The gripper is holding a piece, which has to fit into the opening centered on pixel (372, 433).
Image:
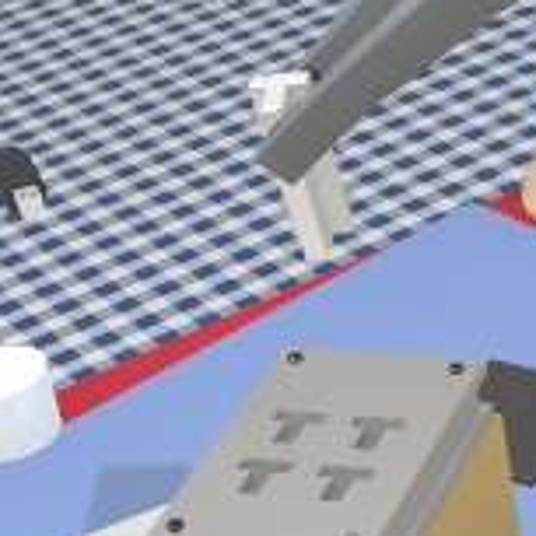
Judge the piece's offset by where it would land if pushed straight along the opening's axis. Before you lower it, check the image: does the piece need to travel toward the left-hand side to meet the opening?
No

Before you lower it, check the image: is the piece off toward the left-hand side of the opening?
Yes

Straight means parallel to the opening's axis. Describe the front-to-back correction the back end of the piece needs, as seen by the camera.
Leaning away from the camera

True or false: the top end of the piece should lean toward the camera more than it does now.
False

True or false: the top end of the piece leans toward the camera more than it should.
True

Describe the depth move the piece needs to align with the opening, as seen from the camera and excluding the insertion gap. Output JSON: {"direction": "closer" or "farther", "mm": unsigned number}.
{"direction": "farther", "mm": 7}

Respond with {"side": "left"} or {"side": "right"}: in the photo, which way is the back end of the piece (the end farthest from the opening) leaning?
{"side": "left"}

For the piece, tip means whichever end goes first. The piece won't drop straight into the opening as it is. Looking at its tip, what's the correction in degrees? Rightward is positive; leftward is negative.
-5°
